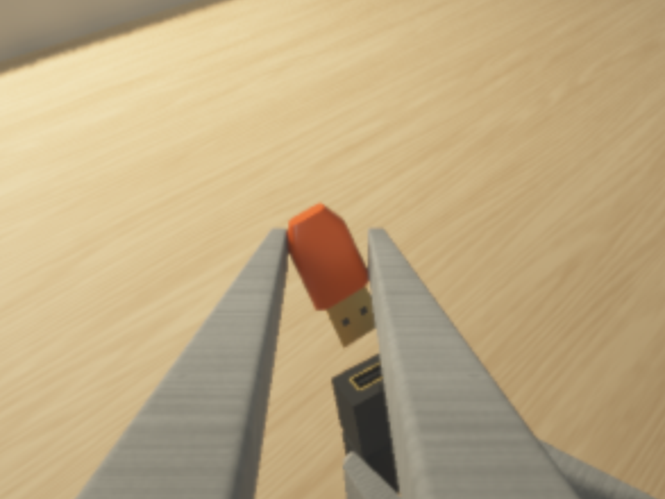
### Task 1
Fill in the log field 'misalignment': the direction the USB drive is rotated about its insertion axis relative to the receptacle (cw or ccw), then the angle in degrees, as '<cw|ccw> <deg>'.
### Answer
cw 13

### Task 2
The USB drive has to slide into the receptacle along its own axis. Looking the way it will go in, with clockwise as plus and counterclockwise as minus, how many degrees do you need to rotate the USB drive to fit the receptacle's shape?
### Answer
-13°

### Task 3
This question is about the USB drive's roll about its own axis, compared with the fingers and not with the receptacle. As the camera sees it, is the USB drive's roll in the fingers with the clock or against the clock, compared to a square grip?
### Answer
against the clock

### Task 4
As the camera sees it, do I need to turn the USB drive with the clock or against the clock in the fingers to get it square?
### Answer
with

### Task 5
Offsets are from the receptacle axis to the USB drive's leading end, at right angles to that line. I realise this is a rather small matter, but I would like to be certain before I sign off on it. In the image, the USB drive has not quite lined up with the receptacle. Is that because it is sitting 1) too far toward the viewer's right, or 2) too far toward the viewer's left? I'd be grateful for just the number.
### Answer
2

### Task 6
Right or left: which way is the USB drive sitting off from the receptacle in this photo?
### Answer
left

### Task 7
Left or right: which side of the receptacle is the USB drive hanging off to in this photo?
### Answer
left

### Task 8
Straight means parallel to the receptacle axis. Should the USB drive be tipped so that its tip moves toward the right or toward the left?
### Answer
Its tip should move toward the left.

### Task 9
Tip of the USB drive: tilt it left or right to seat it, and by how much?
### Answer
Left by 14°
